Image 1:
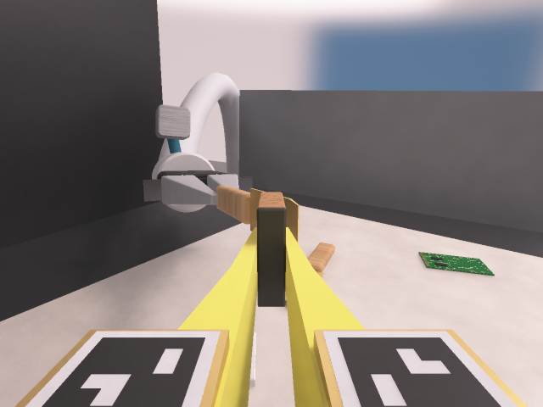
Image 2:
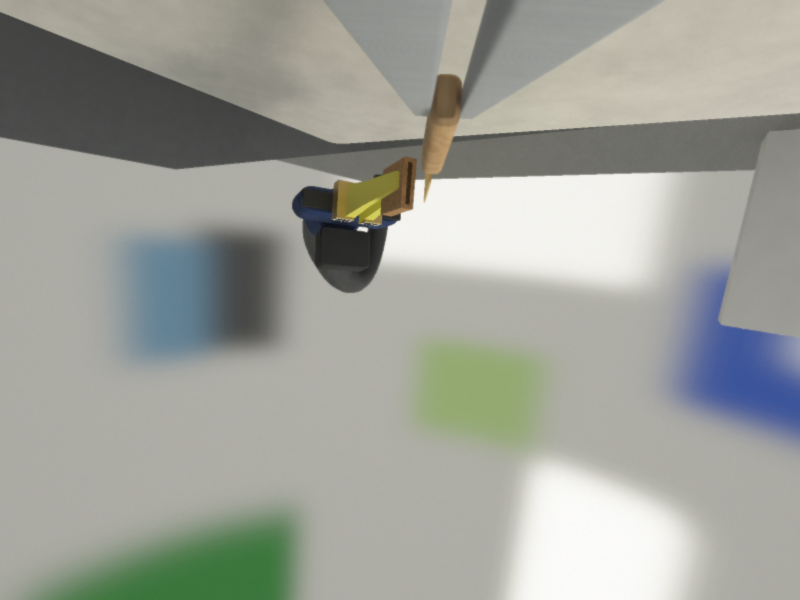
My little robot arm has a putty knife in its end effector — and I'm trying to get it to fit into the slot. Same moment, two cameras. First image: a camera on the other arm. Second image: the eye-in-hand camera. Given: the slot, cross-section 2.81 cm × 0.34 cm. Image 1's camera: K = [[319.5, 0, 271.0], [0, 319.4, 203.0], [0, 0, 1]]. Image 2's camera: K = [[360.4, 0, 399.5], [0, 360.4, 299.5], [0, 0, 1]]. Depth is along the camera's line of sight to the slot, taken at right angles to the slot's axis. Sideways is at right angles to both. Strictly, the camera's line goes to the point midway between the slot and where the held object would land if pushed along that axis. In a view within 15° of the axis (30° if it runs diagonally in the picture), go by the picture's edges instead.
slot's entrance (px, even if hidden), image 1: [271, 230]
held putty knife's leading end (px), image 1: [298, 229]
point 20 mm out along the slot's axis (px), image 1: [271, 220]
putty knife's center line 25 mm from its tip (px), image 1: [274, 219]
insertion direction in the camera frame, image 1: [0.00, 0.18, -0.98]
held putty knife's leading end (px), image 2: [424, 186]
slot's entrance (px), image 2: [408, 183]
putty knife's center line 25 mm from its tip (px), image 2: [427, 175]
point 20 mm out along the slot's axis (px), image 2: [423, 176]
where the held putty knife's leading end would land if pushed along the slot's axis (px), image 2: [424, 186]
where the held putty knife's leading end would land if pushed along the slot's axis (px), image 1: [298, 230]
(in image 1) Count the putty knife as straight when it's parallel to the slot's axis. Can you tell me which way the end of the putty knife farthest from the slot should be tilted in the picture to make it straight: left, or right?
Right
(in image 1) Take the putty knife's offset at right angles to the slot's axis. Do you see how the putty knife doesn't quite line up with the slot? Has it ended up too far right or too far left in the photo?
It's ended up too far right.
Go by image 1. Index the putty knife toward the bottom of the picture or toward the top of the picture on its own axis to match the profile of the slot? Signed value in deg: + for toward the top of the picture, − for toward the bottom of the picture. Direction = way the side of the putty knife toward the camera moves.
-1
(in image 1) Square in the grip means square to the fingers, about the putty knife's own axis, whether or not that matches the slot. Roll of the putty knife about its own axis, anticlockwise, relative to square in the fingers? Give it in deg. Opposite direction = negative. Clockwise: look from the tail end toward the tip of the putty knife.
0
